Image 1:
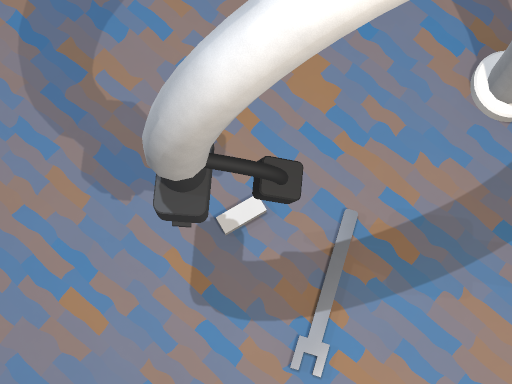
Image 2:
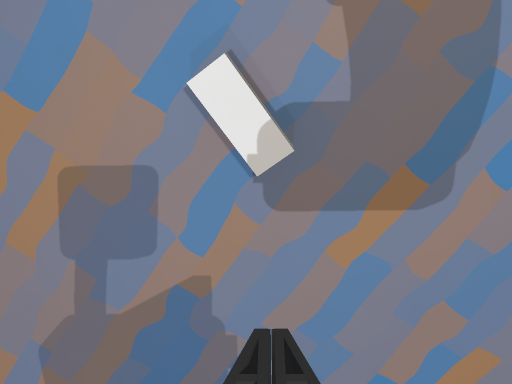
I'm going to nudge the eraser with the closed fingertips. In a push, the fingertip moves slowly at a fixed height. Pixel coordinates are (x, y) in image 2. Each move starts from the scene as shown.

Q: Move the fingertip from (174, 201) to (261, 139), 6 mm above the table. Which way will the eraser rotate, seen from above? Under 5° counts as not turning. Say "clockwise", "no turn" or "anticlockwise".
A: anticlockwise

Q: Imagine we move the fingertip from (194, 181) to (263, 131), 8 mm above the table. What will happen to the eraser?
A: It slides, and turns counterclockwise by about 40° (seen from above).

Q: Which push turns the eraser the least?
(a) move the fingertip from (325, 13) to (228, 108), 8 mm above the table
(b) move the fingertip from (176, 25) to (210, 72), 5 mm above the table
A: (b)

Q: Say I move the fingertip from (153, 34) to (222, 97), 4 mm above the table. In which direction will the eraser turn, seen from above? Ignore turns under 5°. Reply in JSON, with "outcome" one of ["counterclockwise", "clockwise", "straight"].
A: {"outcome": "straight"}

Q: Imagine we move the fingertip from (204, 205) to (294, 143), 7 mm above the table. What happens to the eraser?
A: It slides, and turns counterclockwise by about 45° (seen from above).

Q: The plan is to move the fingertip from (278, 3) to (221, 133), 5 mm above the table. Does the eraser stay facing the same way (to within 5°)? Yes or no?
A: No
